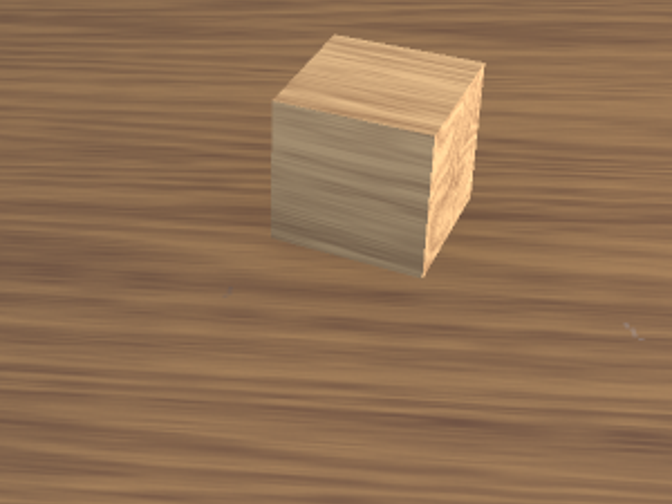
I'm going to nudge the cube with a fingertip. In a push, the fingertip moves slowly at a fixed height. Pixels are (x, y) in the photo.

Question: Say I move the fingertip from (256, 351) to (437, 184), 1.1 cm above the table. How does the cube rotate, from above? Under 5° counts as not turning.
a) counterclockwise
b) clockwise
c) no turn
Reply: a
